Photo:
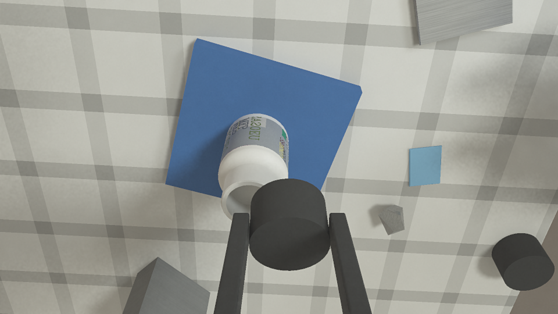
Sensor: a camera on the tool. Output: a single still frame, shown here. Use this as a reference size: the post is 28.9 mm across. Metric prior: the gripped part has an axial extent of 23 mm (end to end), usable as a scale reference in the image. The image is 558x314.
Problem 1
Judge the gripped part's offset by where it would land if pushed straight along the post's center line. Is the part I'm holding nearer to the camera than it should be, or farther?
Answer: It's nearer than it should be.

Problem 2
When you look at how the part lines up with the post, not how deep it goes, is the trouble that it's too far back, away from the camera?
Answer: No

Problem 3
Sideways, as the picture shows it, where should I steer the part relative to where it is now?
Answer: Further left

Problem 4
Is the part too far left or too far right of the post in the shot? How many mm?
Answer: Right, 18.0 mm

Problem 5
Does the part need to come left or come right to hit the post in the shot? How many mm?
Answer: Left, 18.0 mm

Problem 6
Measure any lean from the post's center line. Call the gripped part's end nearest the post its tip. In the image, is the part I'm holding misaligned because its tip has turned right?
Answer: No

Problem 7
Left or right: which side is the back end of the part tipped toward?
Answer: Right

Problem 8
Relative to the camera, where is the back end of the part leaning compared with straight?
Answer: Away from the camera

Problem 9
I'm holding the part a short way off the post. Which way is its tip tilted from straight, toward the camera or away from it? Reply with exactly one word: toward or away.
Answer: toward

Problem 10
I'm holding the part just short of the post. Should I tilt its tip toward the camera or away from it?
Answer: Away from the camera.
